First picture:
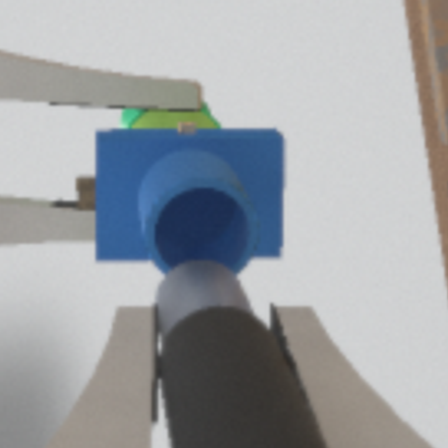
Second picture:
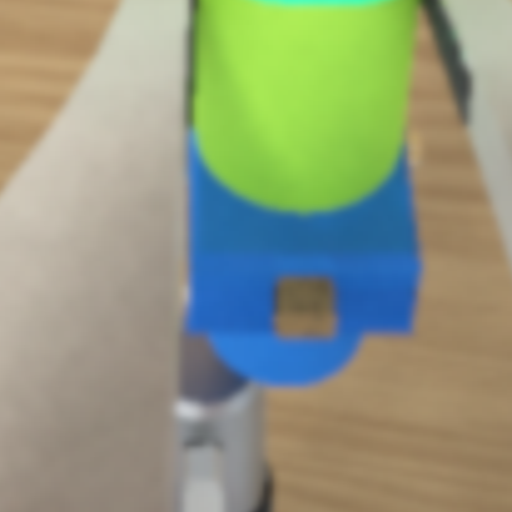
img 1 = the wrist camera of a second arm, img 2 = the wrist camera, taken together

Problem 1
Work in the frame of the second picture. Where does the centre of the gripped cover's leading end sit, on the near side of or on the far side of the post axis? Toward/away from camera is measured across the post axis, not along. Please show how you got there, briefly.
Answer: The second picture: leading end at (284, 314), post at (205, 357)
The first picture: leading end at (202, 233), post at (199, 301)
Let g be the gap along the axis, d the offset away from the second picture's camera, and s the offset to the right in the second picture
s ≈ 10.1 mm
In the second picture it looks 4.7 mm out along the axis: 0.56 g + 0.83 d - 0.03 s = 4.7
In the first picture it looks 4.1 mm across the axis (right is positive): 0.96 d + 0.28 s = 4.1
Solving: g = 7.0 mm, d = 1.3 mm
So: Far side

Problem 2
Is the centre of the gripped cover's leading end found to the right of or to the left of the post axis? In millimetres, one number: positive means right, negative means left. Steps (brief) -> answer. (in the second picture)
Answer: Leading end at (284, 314), post at (205, 357)
Gap along the axis ≈ 7.1 mm
Pushed straight on, it lands at (283, 348)
Its miss has a component of 78.7 px right
Scale that way ≈ 7.77 px/mm
Offset = 78.7 / 7.77 = 10.1 mm
So: 10.1
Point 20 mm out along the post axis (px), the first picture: (188, 268)
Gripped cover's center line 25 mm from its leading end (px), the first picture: (189, 197)
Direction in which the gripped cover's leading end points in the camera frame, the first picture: [0.06, 0.22, -0.97]
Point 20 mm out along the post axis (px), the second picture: (202, 258)
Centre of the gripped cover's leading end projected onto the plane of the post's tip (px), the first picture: (206, 244)

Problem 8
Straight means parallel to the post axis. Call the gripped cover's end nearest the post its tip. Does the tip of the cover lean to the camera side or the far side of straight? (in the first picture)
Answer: It leans to the far side, by 2°.

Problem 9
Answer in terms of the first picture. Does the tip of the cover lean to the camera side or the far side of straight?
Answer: It leans to the far side, by 2°.
